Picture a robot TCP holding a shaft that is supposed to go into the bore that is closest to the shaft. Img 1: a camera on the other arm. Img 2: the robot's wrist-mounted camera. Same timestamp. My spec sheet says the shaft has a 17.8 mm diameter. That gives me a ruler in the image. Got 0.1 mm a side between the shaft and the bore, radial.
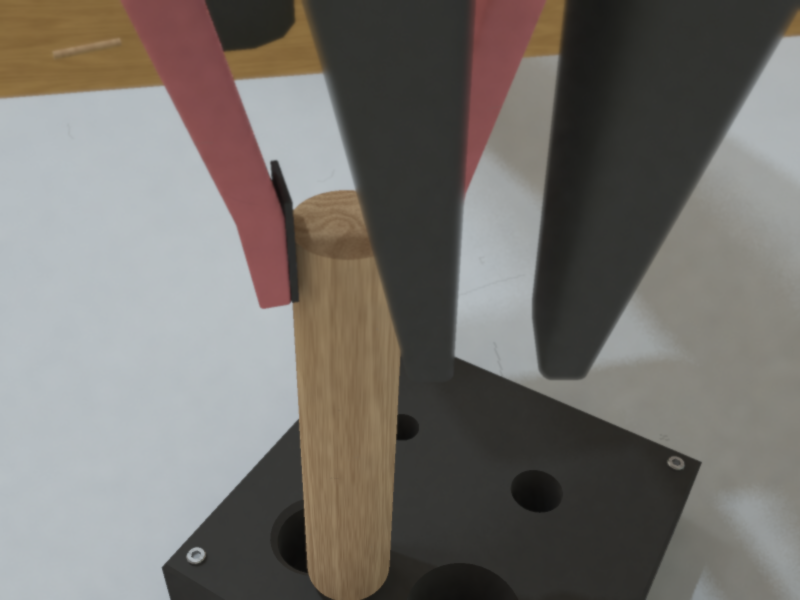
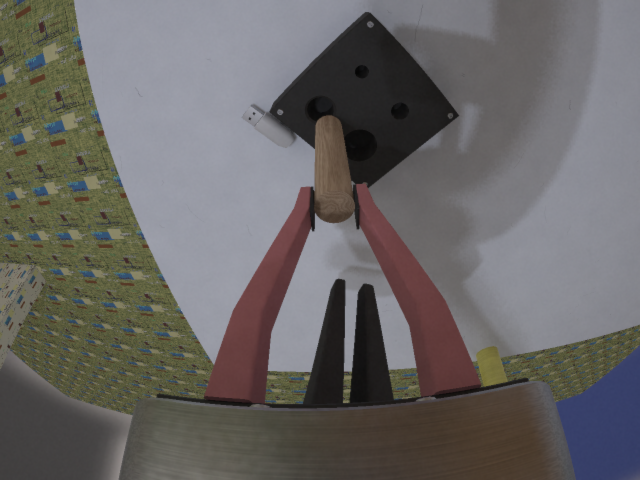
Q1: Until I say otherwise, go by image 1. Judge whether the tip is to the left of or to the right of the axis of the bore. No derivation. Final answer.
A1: Right

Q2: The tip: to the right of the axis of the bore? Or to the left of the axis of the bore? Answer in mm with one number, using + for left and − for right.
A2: -7
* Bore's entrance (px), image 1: (316, 534)

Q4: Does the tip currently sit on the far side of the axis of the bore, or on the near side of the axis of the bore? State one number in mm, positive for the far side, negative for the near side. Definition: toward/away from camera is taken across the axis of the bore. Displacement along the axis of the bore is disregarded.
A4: -10

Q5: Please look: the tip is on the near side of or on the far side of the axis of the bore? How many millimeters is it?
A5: 10 mm to the near side
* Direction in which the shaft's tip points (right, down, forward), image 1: [-0.04, 0.76, 0.65]
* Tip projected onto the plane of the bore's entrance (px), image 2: (328, 125)
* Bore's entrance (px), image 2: (320, 110)
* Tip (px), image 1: (348, 564)

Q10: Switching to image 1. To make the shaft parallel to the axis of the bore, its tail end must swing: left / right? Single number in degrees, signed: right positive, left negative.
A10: -1
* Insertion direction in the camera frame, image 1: [-0.03, 0.76, 0.65]
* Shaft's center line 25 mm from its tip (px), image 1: (348, 494)
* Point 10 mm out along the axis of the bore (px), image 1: (315, 508)
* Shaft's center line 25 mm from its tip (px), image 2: (329, 142)
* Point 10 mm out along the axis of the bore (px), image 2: (320, 115)
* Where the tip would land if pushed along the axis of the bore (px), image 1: (348, 573)
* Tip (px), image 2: (328, 127)
